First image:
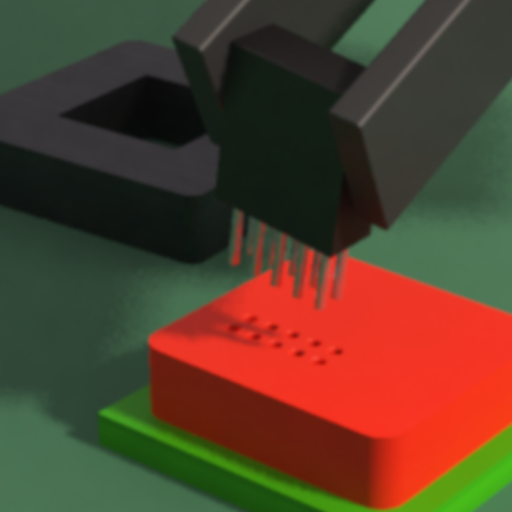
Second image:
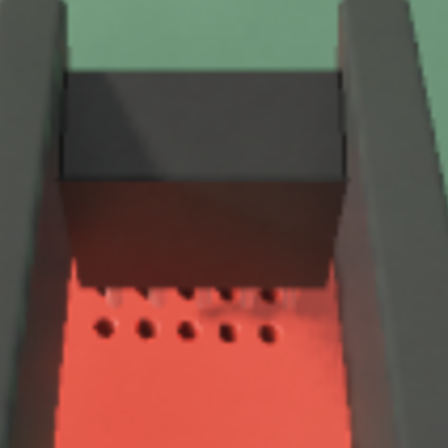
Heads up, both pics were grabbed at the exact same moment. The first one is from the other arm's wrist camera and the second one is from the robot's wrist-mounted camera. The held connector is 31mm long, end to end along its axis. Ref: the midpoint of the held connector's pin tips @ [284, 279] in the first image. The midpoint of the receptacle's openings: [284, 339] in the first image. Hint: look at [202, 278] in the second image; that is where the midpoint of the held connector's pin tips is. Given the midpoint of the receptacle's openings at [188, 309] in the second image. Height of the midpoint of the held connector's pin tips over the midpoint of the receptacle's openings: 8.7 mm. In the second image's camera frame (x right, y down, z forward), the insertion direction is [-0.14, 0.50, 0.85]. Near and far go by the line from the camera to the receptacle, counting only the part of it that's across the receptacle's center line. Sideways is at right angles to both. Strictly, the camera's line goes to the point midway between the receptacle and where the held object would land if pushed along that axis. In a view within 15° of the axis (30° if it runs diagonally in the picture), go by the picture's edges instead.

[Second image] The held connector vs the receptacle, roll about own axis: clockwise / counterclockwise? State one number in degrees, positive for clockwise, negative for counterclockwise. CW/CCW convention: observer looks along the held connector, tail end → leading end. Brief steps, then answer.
Across its leading end, its midline runs from [108, 278] to [297, 278]
Matched to the receptacle, that would run from [108, 278] to [297, 278]
So it's rolled about 0°
Final answer: 0
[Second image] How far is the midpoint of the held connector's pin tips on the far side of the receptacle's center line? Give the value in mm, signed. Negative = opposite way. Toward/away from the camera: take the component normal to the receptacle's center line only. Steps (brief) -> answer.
The second image: leading end at [202, 278], receptacle at [188, 309]
The first image: leading end at [284, 279], receptacle at [284, 339]
Let g be the gap along the axis, d the offset away from the second image's camera, and s the offset to the right in the second image
s ≈ 0.0 mm
In the second image it looks 2.7 mm out along the axis: 0.3 g + 0.95 d = 2.7
In the first image it looks 7.6 mm out along the axis: 0.88 g - 0.22 d + 0.42 s = 7.6
Solving: g = 8.7 mm, d = 0.1 mm
Final answer: 0.1
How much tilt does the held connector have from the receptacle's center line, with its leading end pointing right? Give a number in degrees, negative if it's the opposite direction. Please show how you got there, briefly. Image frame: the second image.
Leading end at [202, 278]
30 mm back along its center line: [202, 128]
If it were straight, that would be at [267, 142]
The difference has a component of 64.2 px left
At about 15.35 px/mm, that's 64.2 / 15.35 = 4.2 mm
Its tail end leans asin(4.2 / 30) = 8° that way, so its leading end points right
Final answer: 8
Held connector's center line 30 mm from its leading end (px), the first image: [311, 66]
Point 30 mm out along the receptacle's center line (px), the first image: [286, 121]
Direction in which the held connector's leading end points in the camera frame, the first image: [-0.15, 0.80, 0.58]
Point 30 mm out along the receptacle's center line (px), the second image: [245, 188]
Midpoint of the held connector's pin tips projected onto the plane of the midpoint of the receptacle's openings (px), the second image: [188, 308]
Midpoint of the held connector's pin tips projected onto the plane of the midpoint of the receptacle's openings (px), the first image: [283, 339]
